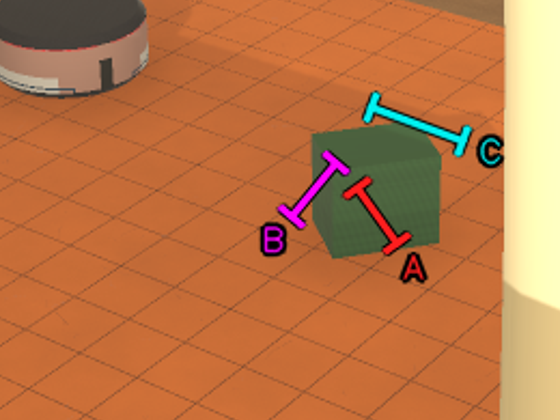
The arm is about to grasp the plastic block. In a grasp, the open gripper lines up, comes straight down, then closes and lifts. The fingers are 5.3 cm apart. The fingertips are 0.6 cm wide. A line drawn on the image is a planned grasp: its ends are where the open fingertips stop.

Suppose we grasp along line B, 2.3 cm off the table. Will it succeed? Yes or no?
No
